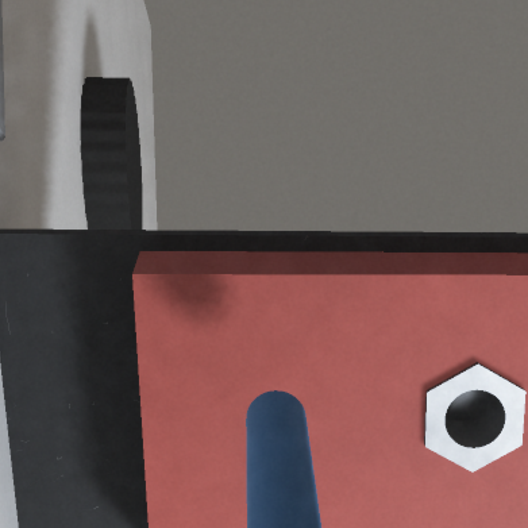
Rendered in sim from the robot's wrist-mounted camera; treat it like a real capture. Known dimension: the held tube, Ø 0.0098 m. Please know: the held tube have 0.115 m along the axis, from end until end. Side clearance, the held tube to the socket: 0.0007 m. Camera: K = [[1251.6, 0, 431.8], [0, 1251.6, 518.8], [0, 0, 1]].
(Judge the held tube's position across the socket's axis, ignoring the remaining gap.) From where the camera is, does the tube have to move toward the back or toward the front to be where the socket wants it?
back
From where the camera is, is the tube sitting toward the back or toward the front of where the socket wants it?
front
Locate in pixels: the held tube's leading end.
(276, 419)
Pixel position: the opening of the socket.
(475, 419)
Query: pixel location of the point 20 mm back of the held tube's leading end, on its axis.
(279, 463)
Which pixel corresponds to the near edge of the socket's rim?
(468, 391)
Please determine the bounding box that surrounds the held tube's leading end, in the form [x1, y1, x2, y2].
[246, 390, 305, 446]
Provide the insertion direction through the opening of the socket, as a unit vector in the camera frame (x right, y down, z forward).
[-0.14, -0.41, 0.90]
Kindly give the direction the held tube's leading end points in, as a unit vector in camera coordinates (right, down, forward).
[-0.14, -0.40, 0.91]
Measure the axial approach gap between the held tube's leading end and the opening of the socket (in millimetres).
16.0 mm
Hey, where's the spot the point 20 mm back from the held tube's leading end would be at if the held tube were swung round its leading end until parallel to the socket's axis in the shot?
(279, 464)
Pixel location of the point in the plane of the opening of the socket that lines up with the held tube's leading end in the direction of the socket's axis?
(273, 388)
